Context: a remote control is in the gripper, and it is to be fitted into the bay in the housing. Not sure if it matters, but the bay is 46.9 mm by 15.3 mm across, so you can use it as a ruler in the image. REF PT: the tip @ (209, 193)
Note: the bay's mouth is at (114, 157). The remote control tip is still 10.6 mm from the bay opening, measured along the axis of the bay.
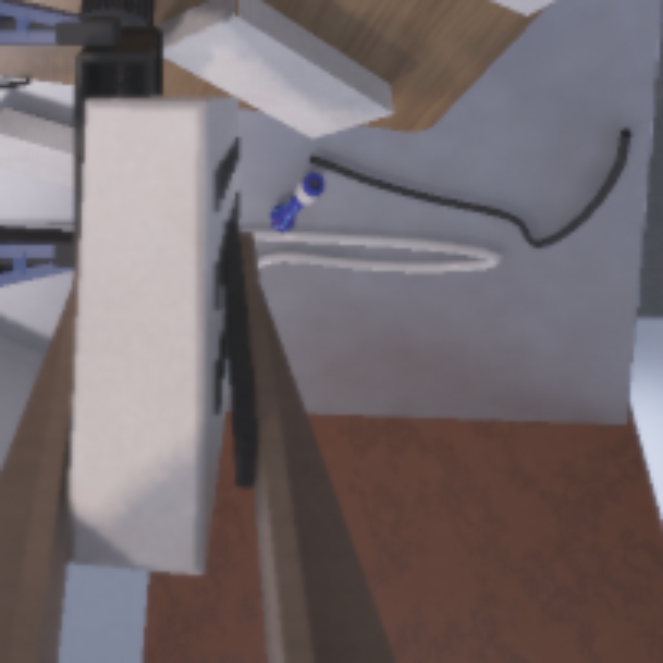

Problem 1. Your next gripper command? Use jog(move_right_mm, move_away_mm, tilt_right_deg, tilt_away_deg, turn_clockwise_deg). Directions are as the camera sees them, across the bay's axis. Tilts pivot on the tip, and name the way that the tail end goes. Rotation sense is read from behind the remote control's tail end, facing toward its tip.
jog(-24.5, -4.1, 7, 12, 0)
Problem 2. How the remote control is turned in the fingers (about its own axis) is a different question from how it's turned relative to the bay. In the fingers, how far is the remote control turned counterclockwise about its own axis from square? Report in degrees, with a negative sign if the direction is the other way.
-1
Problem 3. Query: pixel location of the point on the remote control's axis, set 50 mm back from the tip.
(189, 229)
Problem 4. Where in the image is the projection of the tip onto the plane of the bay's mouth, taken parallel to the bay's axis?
(208, 179)
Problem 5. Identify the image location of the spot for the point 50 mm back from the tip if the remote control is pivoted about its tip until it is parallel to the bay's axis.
(222, 293)
